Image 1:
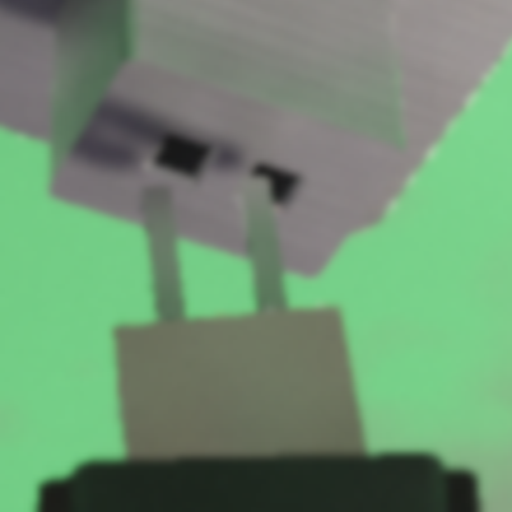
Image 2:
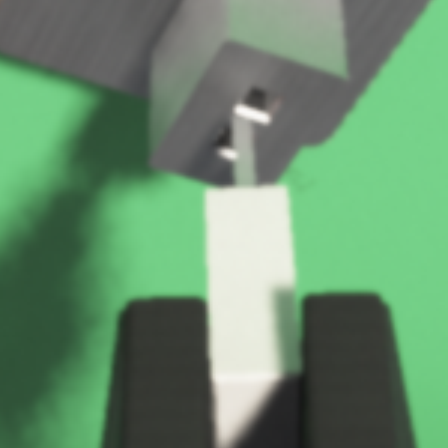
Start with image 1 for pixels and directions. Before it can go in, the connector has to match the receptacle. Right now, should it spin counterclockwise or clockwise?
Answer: clockwise

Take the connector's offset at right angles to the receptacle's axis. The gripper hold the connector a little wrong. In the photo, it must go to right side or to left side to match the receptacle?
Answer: Right side

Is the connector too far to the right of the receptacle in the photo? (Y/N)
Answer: N

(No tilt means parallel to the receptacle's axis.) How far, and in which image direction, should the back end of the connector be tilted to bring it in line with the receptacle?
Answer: 5° to the left

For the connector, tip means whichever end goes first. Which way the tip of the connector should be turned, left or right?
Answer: It should be turned to the right.
